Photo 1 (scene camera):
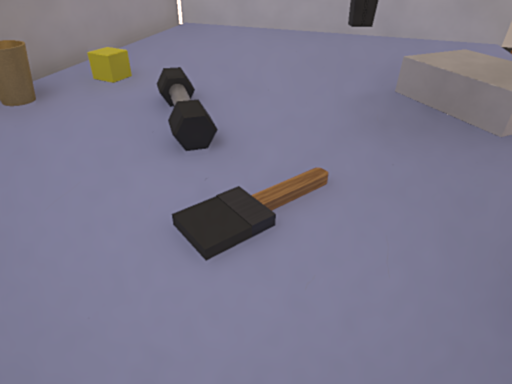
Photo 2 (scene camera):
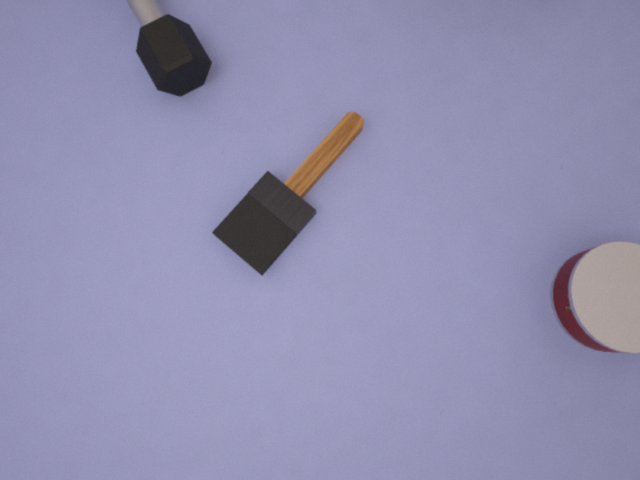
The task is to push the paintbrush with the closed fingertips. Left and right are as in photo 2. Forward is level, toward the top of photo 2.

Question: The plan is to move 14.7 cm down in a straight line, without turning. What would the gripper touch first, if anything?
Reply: The table
